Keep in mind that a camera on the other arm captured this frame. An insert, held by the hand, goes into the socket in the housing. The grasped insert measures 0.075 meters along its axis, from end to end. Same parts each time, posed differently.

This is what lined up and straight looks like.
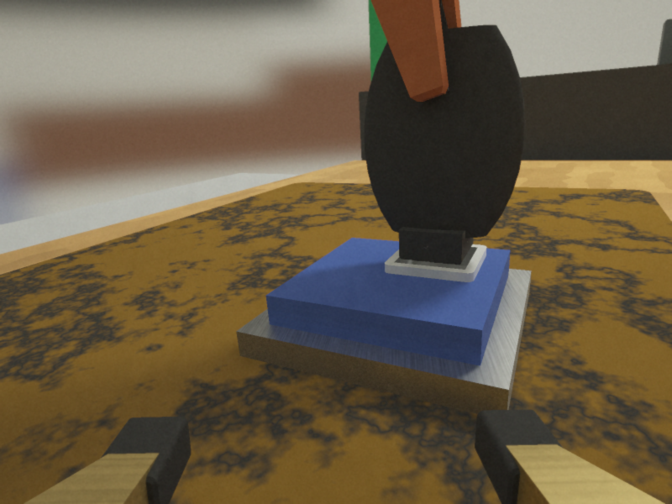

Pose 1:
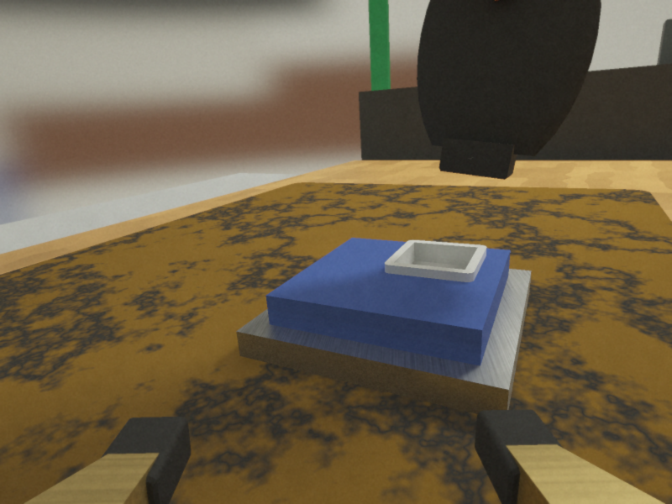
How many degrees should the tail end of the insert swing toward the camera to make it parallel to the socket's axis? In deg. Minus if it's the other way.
4.2
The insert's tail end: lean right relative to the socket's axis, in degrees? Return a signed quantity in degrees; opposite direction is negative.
8.3
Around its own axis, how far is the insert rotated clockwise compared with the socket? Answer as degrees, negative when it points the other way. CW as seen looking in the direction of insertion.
0.0
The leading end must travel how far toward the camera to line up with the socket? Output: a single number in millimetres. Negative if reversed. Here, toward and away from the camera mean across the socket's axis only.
4.4
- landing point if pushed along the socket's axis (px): [473, 251]

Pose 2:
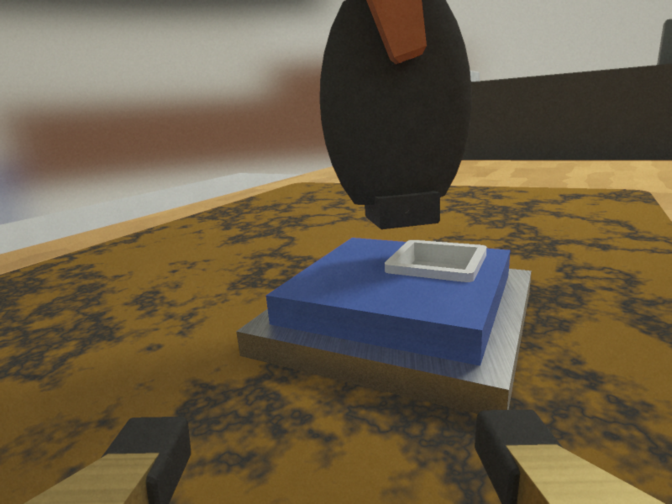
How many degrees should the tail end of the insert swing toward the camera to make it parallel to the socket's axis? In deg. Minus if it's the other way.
1.7
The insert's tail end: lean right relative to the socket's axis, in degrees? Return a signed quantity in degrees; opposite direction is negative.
-0.8
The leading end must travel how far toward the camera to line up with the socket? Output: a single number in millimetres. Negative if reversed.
2.9
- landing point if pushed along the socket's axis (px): [401, 252]

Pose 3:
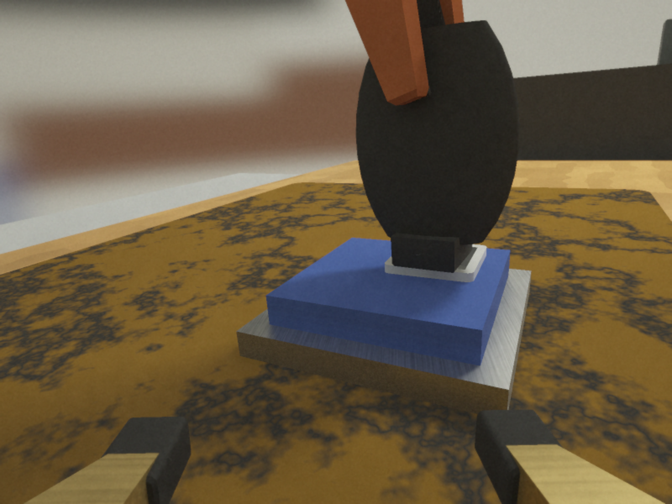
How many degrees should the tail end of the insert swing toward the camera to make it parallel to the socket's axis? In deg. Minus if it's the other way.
-0.8
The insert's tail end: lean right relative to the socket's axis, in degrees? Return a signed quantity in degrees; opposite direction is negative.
-1.5
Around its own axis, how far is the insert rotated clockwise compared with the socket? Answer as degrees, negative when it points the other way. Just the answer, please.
4.6
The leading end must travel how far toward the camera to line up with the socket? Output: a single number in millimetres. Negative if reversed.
-6.9
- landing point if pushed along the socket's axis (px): [433, 260]

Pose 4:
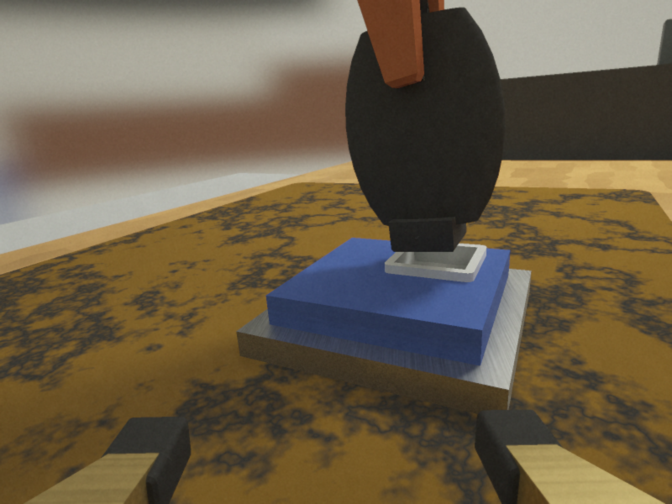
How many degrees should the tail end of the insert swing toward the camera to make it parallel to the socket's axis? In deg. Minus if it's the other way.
1.3
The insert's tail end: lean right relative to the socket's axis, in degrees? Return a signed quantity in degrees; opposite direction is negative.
-5.2
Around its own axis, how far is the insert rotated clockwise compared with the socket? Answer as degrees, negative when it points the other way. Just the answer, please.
-0.1
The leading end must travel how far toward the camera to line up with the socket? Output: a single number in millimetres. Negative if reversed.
-2.1
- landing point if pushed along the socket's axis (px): [430, 256]

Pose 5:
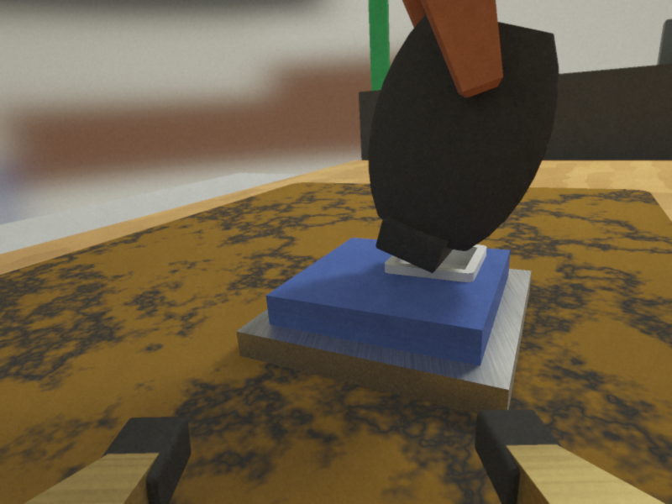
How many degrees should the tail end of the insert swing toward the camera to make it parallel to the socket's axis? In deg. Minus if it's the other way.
-9.6
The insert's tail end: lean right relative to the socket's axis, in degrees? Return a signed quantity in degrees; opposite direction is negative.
16.2
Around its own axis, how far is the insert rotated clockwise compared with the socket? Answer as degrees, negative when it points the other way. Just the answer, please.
3.8
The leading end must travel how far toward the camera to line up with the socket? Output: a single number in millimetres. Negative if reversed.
-6.7
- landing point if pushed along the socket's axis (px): [415, 260]

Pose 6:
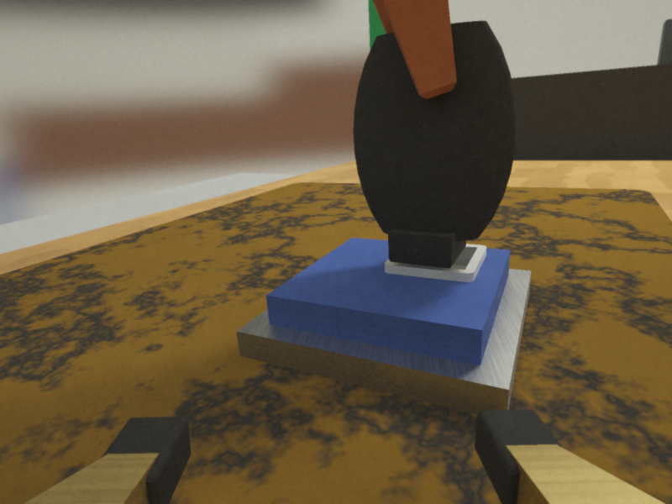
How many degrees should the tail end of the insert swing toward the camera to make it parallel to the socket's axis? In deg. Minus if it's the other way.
-0.9
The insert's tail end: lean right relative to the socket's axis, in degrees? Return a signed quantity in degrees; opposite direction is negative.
-0.2
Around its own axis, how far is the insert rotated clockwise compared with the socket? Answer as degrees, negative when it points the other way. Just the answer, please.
1.4
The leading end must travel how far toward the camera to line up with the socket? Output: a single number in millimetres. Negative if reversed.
-4.5
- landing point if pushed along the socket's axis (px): [428, 258]

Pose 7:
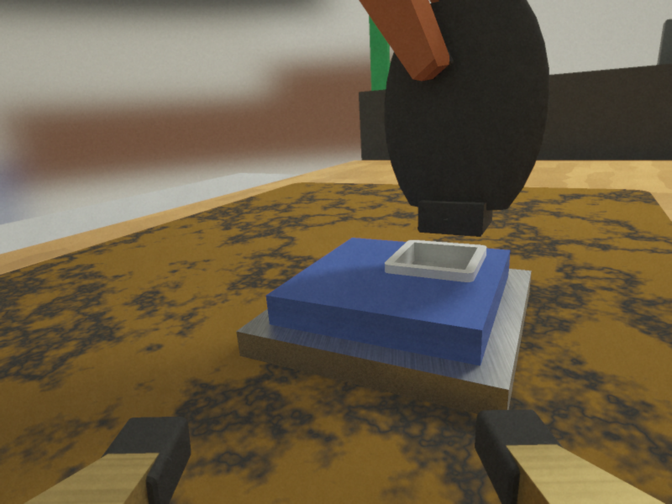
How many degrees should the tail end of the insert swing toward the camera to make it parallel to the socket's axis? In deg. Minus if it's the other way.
2.5
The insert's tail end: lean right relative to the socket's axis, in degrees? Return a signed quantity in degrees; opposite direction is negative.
0.7
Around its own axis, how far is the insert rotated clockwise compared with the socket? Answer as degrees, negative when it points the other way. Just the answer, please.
0.5
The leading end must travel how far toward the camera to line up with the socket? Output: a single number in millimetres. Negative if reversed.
2.1
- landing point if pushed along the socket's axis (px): [455, 253]
